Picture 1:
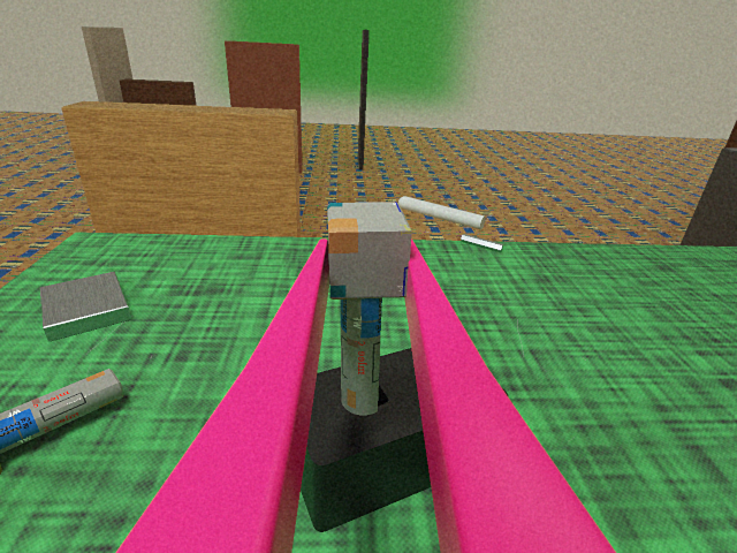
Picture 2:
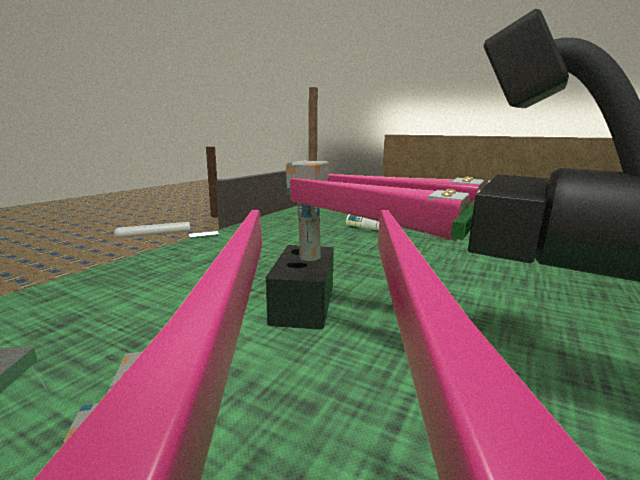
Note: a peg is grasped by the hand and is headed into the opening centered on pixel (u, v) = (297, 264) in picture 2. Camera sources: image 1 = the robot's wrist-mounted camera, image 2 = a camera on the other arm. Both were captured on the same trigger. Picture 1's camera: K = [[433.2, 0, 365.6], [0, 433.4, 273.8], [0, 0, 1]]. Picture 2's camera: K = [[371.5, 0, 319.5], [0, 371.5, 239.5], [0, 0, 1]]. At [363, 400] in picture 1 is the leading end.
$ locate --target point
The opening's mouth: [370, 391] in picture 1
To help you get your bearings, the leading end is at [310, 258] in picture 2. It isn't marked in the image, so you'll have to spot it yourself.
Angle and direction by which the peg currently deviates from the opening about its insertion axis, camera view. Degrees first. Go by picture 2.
20° clockwise
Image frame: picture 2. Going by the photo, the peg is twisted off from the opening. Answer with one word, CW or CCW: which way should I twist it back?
CCW
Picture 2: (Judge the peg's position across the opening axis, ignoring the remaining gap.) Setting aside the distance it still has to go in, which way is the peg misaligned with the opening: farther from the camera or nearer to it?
Nearer
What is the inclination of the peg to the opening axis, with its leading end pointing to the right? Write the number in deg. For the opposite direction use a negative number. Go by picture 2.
2
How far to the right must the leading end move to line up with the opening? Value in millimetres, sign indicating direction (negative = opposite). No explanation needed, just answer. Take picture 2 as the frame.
-10
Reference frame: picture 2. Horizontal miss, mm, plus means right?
10 mm
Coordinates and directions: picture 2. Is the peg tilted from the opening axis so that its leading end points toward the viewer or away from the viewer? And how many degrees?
1° away
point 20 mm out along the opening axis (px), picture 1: [373, 352]
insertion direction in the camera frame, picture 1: [-0.05, 0.87, 0.48]
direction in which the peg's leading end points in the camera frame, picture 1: [-0.02, 0.88, 0.47]
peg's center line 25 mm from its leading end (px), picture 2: [309, 226]
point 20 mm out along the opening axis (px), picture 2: [297, 240]
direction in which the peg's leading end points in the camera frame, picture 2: [0.02, 0.96, 0.29]
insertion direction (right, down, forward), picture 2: [-0.01, 0.96, 0.28]
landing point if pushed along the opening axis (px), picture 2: [310, 269]
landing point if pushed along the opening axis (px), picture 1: [362, 418]
